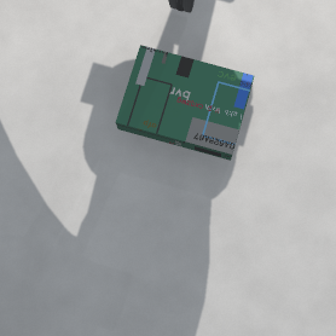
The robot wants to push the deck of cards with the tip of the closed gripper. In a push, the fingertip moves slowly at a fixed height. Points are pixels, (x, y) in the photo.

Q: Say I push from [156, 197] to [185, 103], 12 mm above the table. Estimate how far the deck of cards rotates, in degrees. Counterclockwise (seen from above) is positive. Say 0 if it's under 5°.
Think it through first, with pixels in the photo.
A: In the photo, it goes mostly up.
The center of mass is at [185, 102].
The push's line passes through the center of mass.
Pushing up, through the center of mass, slides it with almost no turn.
Answer: 0
